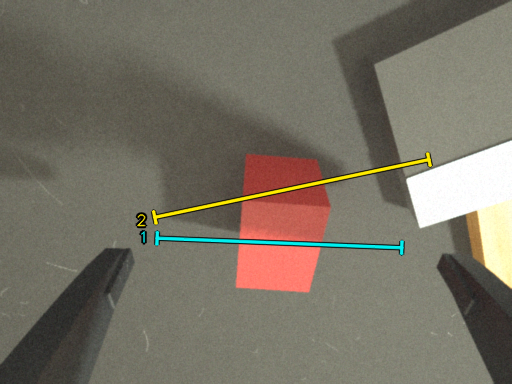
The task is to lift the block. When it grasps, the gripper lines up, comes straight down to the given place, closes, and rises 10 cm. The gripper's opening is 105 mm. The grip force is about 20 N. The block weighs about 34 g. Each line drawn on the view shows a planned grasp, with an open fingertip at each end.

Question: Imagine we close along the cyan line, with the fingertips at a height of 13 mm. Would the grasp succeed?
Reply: Yes.
